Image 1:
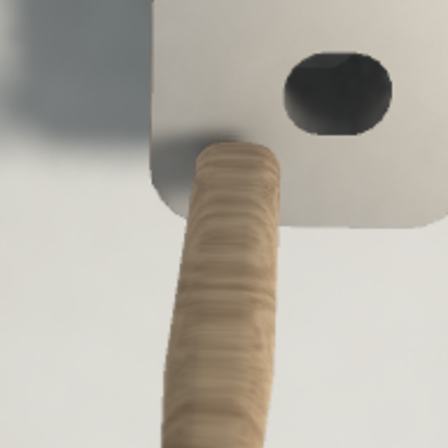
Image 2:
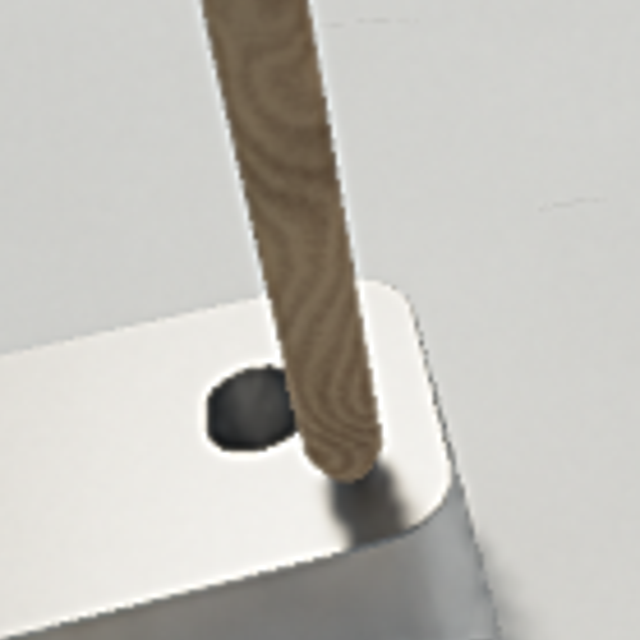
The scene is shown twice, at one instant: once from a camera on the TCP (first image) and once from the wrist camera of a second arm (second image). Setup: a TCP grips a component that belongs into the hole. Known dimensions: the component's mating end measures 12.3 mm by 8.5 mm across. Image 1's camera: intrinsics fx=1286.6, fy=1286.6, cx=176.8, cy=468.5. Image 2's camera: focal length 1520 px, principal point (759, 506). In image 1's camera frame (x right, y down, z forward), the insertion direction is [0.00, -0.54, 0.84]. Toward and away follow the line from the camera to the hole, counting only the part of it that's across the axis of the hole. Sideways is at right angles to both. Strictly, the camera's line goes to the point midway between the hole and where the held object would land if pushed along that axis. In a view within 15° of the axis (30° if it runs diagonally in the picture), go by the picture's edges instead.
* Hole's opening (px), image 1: (337, 94)
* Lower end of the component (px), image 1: (238, 158)
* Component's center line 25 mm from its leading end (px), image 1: (231, 241)
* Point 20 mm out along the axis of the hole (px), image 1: (354, 140)
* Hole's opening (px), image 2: (256, 407)
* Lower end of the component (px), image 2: (345, 457)
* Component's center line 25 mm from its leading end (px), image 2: (311, 284)
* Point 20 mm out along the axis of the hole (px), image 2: (201, 270)
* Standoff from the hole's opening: 1.4 mm
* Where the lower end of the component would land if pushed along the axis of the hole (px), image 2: (348, 466)
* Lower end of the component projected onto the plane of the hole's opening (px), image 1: (238, 155)
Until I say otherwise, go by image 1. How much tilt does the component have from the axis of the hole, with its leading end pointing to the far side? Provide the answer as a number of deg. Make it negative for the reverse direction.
-4
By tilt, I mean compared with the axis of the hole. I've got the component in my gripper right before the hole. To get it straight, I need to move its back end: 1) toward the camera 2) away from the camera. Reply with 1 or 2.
1
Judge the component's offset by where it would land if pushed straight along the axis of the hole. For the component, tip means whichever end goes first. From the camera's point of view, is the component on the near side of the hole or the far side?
The far side.
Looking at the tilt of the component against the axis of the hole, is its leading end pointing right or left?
Right
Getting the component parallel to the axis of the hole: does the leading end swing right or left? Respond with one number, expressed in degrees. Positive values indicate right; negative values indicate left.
-6
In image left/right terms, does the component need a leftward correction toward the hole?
No
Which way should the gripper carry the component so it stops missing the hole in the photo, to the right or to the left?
It should carry it to the right.
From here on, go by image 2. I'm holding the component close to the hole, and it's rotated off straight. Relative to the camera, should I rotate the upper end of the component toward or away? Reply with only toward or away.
away
